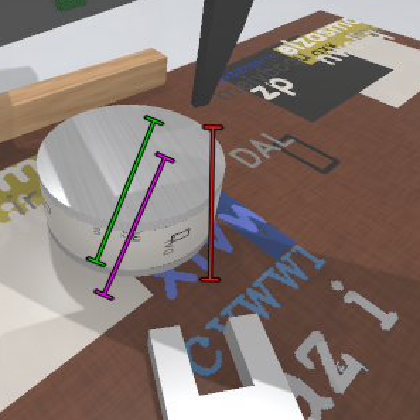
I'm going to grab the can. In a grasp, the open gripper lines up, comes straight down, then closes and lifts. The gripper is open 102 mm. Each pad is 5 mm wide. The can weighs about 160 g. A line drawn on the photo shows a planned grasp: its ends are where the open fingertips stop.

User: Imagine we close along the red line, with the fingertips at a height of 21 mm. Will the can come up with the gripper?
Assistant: No
